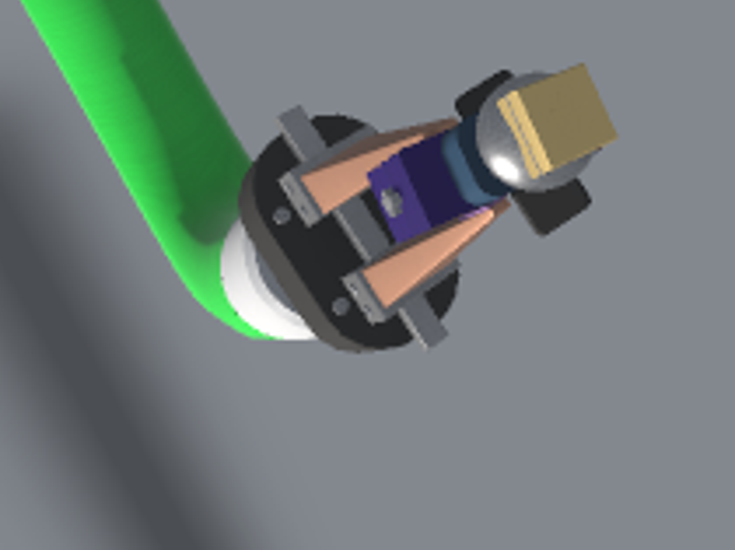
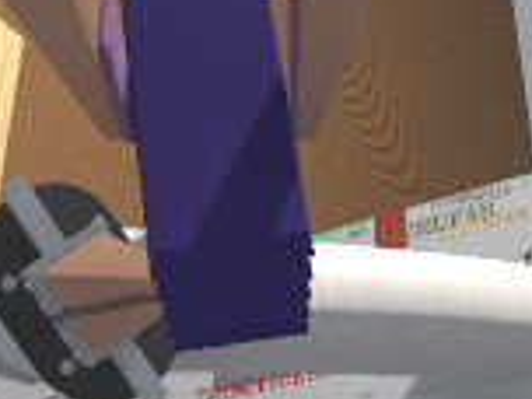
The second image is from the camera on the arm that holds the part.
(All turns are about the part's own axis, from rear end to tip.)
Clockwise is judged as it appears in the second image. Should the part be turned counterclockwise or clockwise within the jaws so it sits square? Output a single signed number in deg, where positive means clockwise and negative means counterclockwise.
9
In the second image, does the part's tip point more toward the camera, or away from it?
Away
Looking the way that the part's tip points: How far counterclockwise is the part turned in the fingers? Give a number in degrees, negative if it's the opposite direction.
9
